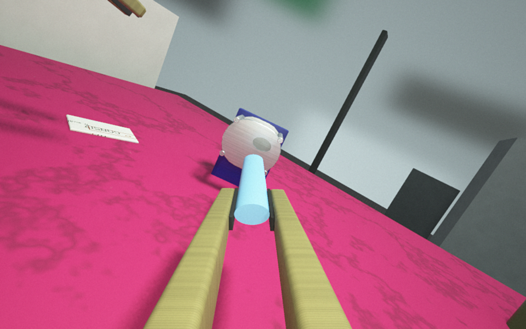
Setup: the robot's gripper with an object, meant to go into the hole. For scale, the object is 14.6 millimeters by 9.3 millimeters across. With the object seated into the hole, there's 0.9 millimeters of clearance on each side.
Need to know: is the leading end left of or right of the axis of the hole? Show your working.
Leading end at (253, 160), hole at (261, 144)
Gap along the axis ≈ 25.7 mm
Pushed straight in, it lands at (256, 153)
Its miss has a component of 5.8 px left
Scale that way ≈ 1.18 px/mm
Offset = 5.8 / 1.18 = 4.9 mm
Final answer: left

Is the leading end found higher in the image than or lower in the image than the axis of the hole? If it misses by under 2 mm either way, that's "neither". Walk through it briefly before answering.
Leading end at (253, 160), hole at (261, 144)
Gap along the axis ≈ 25.7 mm
Pushed straight in, it lands at (256, 153)
Its miss has a component of 9.4 px down in the image
Scale that way ≈ 1.16 px/mm
Offset = 9.4 / 1.16 = 8.1 mm
Final answer: lower

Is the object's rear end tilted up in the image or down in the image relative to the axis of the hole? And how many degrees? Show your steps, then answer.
Leading end at (253, 160)
50 mm back along its center line: (252, 180)
If it were straight, that would be at (245, 179)
The difference has a component of 1.0 px down in the image
At about 1.66 px/mm, that's 1.0 / 1.66 = 0.6 mm
Its rear end leans asin(0.6 / 50) = 1° that way, so its leading end points up in the image
Final answer: 1° down

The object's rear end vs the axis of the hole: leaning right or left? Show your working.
Leading end at (253, 160)
50 mm back along its center line: (252, 180)
If it were straight, that would be at (245, 179)
The difference has a component of 7.4 px right
At about 1.73 px/mm, that's 7.4 / 1.73 = 4.3 mm
Its rear end leans asin(4.3 / 50) = 5° that way, so its leading end points left
Final answer: right

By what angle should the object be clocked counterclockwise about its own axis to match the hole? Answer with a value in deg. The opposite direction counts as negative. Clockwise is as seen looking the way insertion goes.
-23

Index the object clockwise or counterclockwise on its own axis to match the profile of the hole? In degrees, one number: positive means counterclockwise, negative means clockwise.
-23

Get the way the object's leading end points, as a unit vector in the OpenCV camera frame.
[-0.03, -0.25, 0.97]

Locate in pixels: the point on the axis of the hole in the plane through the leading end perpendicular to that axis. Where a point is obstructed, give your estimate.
(259, 150)
